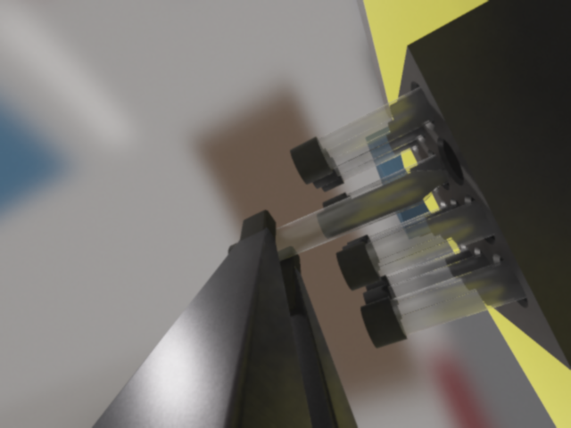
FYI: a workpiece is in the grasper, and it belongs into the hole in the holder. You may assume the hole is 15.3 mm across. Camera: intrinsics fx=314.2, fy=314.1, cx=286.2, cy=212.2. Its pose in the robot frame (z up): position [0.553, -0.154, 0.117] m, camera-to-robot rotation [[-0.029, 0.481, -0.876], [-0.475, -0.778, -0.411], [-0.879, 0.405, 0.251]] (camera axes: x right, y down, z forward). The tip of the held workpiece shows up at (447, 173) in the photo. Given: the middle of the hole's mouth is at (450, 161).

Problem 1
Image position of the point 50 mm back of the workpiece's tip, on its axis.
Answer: (316, 228)
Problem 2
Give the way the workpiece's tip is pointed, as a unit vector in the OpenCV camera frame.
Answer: [0.88, -0.39, -0.26]
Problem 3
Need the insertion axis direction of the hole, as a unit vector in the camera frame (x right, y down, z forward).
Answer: [0.88, -0.40, -0.25]
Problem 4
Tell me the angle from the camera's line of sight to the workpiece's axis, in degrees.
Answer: 78°
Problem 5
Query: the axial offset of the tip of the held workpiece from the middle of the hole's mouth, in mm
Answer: 2 mm
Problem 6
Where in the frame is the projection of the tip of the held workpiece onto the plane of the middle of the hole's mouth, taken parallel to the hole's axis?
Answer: (452, 171)
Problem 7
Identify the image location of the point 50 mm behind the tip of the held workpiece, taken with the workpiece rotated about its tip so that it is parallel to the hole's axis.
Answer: (317, 230)
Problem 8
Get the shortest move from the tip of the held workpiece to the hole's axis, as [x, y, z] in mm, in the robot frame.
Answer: [0.6, 4.5, 0.0]
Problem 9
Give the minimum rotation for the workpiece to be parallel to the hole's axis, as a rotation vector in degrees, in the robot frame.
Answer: [0, 1, 0]
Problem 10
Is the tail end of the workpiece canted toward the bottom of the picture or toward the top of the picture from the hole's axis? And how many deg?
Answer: Up, 1°
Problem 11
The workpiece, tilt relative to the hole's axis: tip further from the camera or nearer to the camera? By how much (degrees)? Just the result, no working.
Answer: 0°
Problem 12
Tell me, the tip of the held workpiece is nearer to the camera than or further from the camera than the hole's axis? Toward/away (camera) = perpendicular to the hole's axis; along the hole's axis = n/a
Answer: Further
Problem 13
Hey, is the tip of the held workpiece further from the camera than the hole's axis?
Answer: Yes
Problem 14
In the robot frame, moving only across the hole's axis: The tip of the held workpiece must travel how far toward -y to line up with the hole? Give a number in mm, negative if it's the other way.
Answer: -4
